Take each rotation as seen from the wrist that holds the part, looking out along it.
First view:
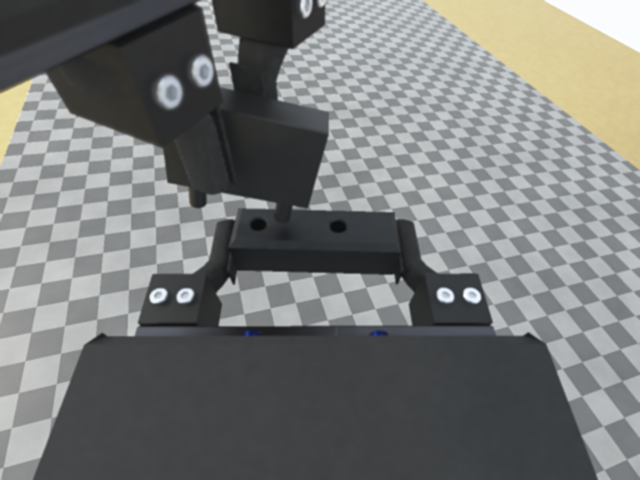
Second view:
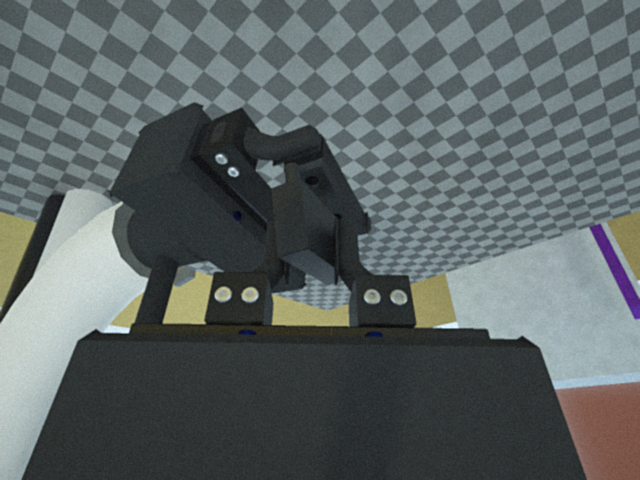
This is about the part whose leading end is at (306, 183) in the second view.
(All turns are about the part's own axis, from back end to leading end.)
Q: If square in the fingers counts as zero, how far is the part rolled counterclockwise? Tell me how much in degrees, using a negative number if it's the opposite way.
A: 25

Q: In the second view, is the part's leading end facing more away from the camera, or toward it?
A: Away
